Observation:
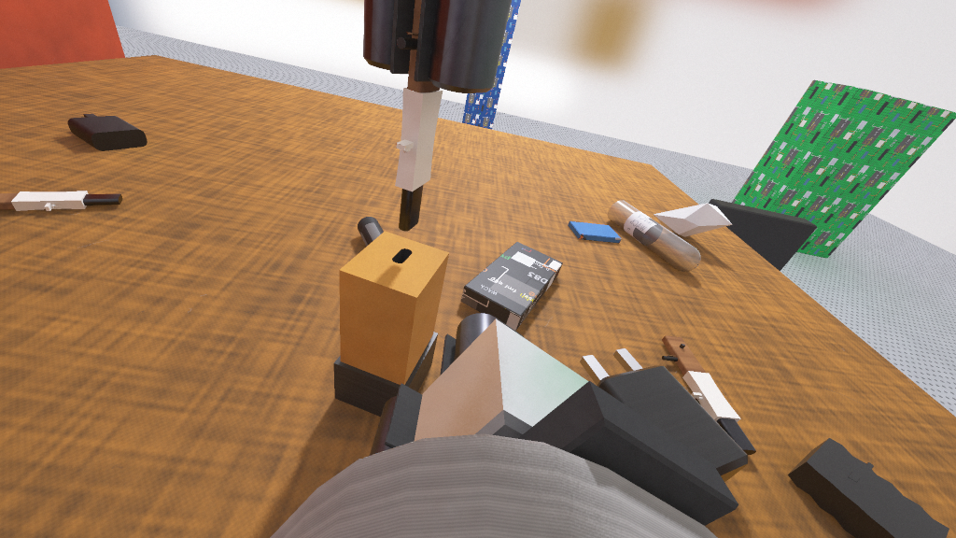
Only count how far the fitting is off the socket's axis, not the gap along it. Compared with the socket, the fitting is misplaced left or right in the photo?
Right
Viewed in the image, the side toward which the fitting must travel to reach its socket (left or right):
Left
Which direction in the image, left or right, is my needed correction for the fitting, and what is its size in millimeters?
Left, 1 mm
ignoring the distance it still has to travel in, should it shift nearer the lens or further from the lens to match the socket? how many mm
nearer the lens, 2 mm
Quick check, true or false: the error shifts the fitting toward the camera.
False
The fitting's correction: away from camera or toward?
Toward the camera.
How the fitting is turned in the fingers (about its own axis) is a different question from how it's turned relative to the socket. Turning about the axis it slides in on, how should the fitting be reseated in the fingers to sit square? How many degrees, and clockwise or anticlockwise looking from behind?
10 degrees clockwise
